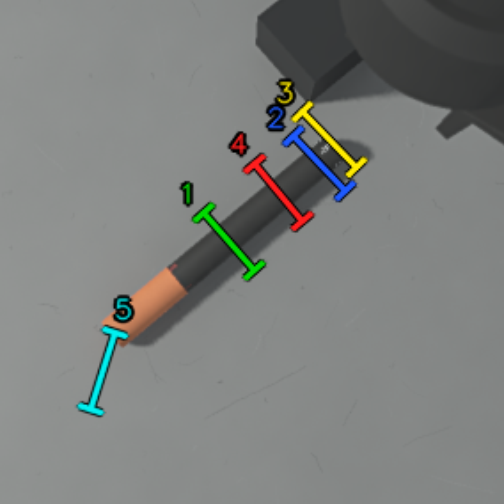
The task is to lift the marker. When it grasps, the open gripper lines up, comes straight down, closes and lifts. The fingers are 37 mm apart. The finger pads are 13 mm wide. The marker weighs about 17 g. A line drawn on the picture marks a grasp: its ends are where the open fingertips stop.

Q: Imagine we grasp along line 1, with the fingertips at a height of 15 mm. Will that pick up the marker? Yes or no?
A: No
